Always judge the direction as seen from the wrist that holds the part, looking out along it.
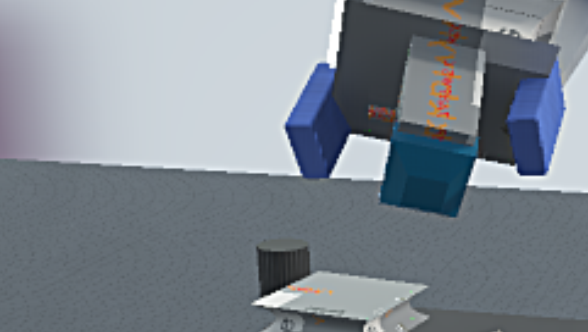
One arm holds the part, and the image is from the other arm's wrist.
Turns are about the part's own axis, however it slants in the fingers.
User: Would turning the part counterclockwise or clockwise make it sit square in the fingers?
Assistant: Clockwise
